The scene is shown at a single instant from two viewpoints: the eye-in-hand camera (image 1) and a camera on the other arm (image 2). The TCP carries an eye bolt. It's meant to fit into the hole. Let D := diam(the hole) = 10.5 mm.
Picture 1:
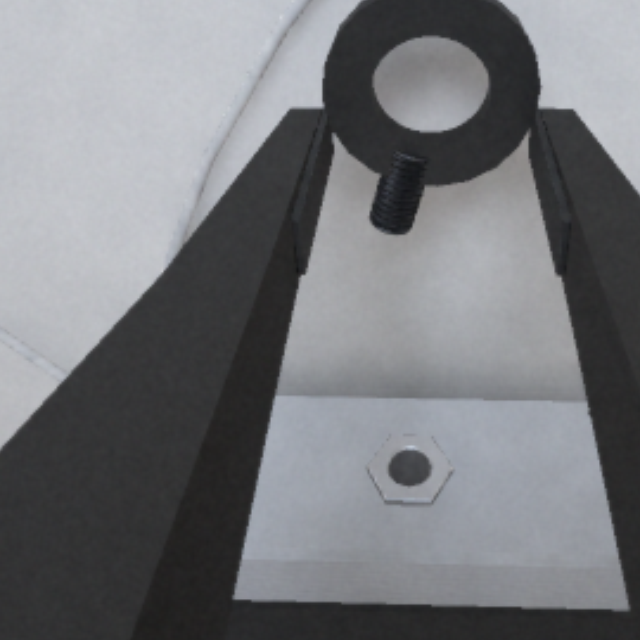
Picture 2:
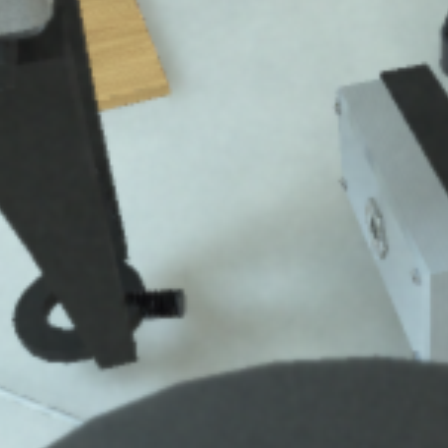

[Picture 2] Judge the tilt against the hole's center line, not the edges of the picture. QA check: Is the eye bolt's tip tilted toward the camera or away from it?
The tip is tilted 11° toward the camera.

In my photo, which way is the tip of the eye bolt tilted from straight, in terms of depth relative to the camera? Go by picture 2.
Toward the camera

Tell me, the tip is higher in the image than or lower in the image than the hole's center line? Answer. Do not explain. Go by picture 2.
Lower

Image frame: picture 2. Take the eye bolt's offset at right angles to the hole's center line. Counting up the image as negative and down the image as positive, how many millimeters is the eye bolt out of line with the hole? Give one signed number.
+9.9 mm

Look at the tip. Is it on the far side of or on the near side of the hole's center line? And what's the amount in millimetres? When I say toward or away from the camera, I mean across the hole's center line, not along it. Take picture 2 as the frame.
Far side, 4.2 mm

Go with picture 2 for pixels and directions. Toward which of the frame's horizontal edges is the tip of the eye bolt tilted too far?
Toward the bottom edge
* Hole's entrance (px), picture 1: [409, 465]
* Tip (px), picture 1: [390, 222]
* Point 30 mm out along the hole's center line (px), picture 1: [408, 378]
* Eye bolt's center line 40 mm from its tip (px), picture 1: [440, 55]
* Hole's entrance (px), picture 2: [373, 229]
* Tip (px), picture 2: [182, 303]
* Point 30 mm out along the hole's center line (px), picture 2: [285, 249]
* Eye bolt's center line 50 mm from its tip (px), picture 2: [31, 309]
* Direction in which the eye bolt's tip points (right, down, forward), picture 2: [1.00, -0.05, -0.04]
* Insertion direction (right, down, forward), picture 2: [0.96, -0.21, 0.16]
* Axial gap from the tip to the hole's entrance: 66.1 mm
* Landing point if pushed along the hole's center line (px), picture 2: [377, 258]
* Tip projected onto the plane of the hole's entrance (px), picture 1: [396, 431]
